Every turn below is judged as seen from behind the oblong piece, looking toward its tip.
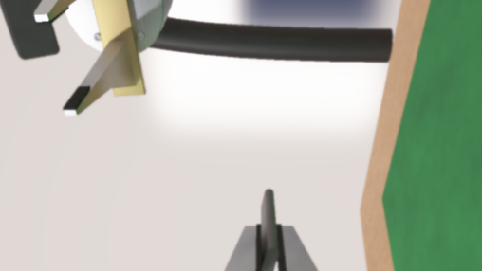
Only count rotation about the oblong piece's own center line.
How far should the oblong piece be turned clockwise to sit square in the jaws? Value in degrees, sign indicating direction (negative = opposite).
-13
